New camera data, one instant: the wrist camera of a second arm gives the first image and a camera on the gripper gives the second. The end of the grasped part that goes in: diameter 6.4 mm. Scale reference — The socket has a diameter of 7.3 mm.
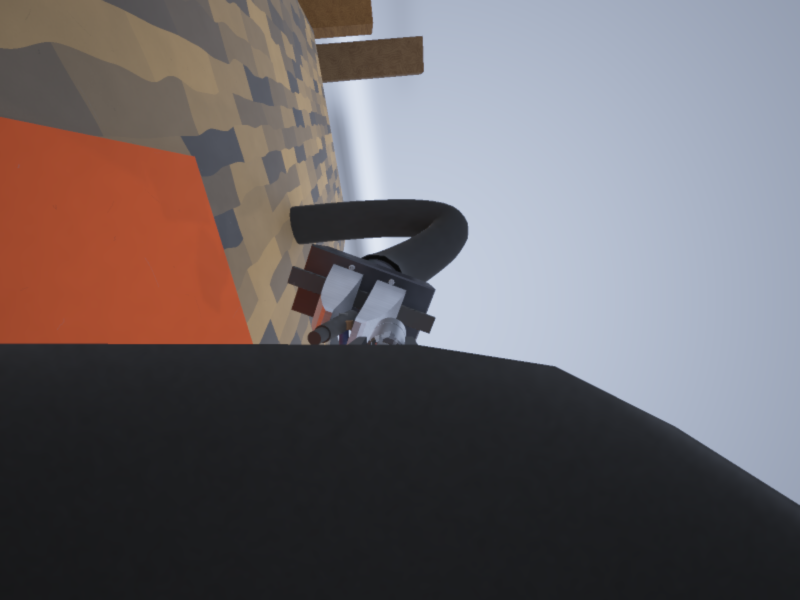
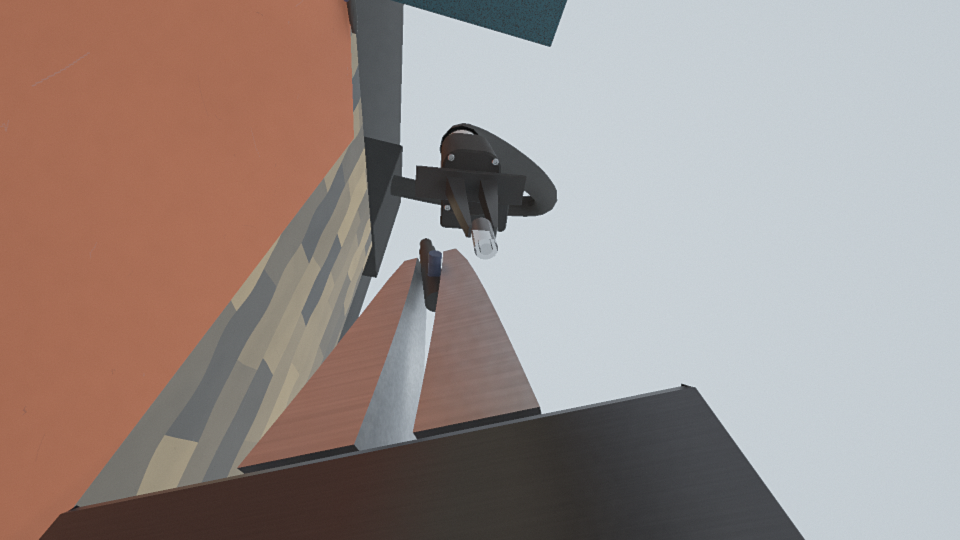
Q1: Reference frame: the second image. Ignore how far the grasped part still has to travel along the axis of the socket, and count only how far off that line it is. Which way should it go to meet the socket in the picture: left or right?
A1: Right
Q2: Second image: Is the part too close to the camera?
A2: Yes.
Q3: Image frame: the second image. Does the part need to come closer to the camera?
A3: No.
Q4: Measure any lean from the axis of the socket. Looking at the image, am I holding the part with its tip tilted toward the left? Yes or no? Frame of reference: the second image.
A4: Yes
